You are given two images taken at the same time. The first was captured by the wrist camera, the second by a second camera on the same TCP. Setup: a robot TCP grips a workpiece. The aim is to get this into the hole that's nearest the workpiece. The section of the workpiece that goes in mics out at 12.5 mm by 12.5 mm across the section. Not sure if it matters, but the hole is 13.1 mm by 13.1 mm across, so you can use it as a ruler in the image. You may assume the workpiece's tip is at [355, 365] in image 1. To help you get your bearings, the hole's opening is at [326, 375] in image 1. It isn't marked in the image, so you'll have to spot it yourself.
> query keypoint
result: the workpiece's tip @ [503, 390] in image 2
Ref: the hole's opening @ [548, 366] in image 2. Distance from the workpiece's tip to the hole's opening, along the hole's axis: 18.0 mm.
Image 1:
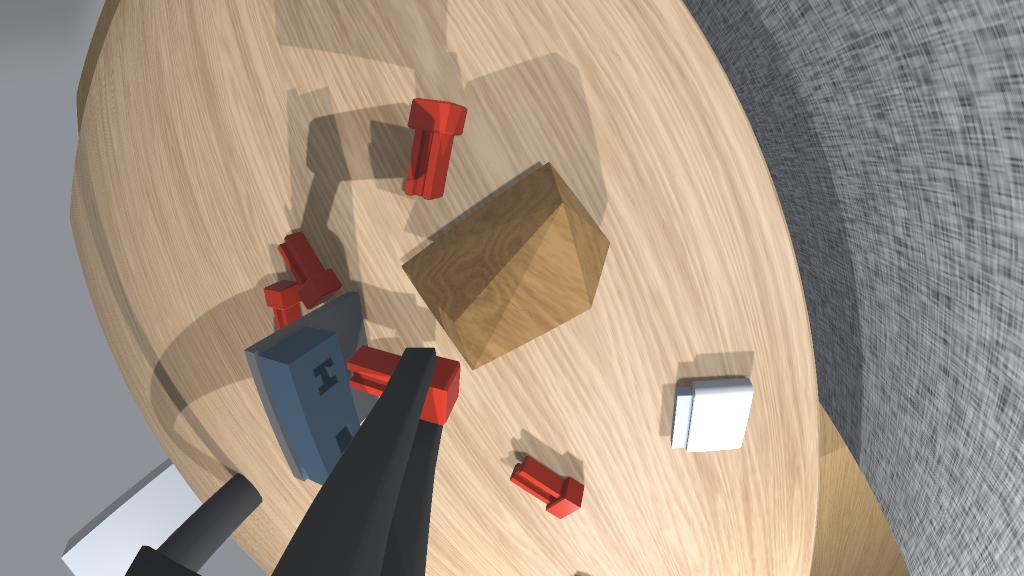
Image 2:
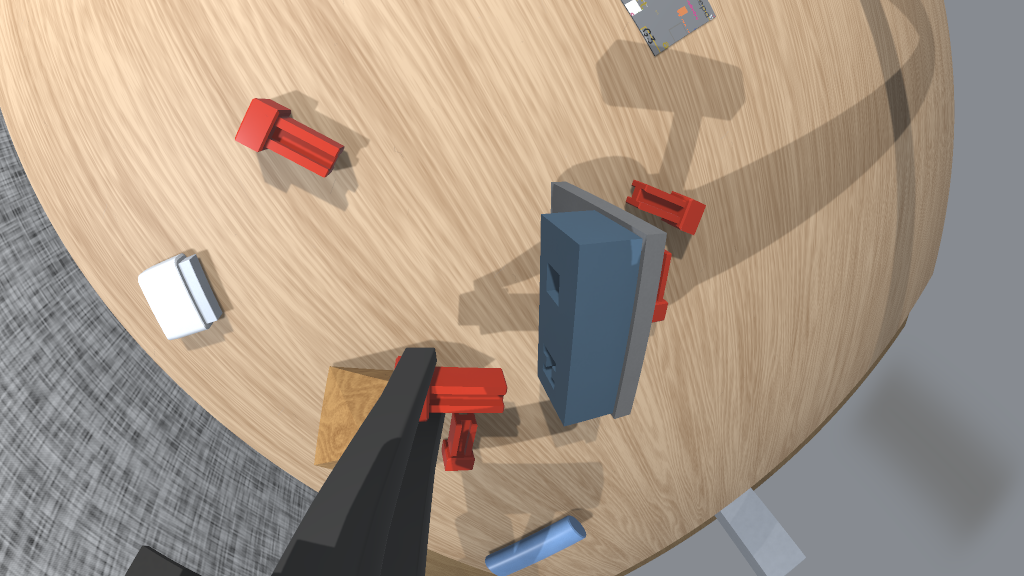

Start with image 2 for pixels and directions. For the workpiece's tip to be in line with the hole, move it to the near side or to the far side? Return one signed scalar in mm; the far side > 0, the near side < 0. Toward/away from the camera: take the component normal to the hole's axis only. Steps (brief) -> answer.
Image 2: tip at [503, 390], hole at [548, 366]
Image 1: tip at [355, 365], hole at [326, 375]
Let g be the gap along the axis, d the offset away from image 2's camera, and s the offset downward in image 2
s ≈ 5.5 mm
In image 2 it looks 19.1 mm out along the axis: 0.96 g + 0.29 d - 0.01 s = 19.1
In image 1 it looks -7.1 mm across the axis (down is positive): -0.99 d - 0.13 s = -7.1
Solving: g = 18.0 mm, d = 6.4 mm
=> -6.4

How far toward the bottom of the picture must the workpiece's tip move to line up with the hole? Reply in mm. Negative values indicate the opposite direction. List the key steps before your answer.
Tip at [503, 390], hole at [548, 366]
Gap along the axis ≈ 18.0 mm
Pushed straight in, it lands at [547, 381]
Its miss has a component of 14.0 px toward the bottom of the picture
Scale that way ≈ 2.54 px/mm
Offset = 14.0 / 2.54 = 5.5 mm
=> -5.5

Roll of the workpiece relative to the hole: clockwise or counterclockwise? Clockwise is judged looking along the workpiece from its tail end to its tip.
Counterclockwise
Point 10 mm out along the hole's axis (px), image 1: [343, 380]
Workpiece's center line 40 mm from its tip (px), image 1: [449, 392]
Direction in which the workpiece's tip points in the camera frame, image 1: [-0.97, -0.20, 0.11]
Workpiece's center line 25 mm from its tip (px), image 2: [438, 389]
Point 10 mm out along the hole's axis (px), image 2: [523, 371]
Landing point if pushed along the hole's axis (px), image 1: [323, 357]
